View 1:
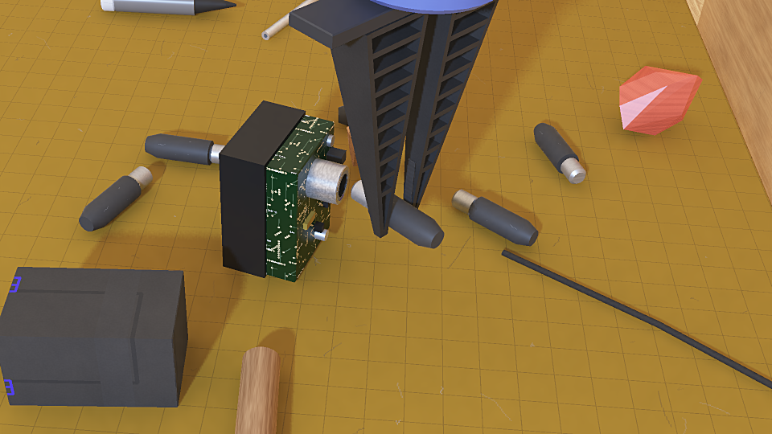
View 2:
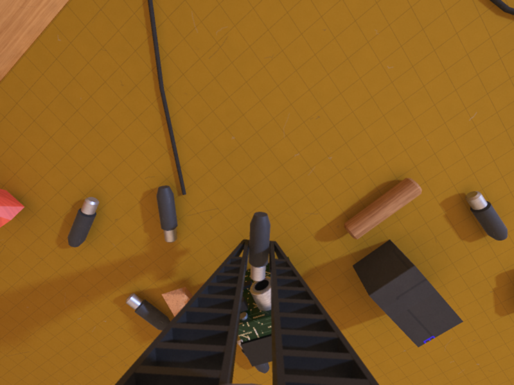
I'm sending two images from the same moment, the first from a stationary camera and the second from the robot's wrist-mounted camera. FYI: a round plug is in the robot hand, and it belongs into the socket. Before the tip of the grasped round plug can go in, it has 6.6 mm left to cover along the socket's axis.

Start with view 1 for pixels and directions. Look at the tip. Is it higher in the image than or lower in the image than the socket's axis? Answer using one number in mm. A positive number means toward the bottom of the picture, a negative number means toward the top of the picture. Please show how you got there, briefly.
Tip at (356, 188), socket at (342, 185)
Gap along the axis ≈ 6.6 mm
Pushed straight in, it lands at (343, 184)
Its miss has a component of 0.9 px toward the top of the picture
Scale that way ≈ 2.13 px/mm
Offset = 0.9 / 2.13 = 0.4 mm
Final answer: -0.4

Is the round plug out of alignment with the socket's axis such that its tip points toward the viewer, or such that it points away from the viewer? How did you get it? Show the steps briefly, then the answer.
If it were straight, the round plug would be seen about 76° from end-on
It's seen about 58° from end-on
Its tail end leans 76 - 58 = 18° toward the viewer, so its tip points away from the viewer
Final answer: Away
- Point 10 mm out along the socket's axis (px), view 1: (362, 190)
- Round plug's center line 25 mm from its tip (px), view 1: (395, 213)
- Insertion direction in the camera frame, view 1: [-0.95, -0.25, 0.21]
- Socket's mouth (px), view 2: (261, 285)
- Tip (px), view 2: (257, 278)
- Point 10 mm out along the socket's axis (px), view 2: (256, 274)
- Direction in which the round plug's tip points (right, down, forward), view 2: [-0.04, 0.95, 0.30]
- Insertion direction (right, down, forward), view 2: [0.37, 0.89, 0.27]
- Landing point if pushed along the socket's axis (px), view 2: (260, 285)
